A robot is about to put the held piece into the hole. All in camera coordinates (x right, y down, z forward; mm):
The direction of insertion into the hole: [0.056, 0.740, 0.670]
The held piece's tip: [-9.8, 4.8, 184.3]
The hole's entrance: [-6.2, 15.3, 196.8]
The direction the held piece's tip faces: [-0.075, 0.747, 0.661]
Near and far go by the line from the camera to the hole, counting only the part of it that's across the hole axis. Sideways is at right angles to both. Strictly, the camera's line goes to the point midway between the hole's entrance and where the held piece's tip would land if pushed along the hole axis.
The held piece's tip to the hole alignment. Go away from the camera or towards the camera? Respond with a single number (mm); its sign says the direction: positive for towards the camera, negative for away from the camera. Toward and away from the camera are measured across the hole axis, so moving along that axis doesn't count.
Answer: -1.9

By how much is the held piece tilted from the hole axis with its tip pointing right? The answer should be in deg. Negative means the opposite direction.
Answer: -8

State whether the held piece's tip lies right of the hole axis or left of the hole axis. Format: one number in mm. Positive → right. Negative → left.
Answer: -2.9
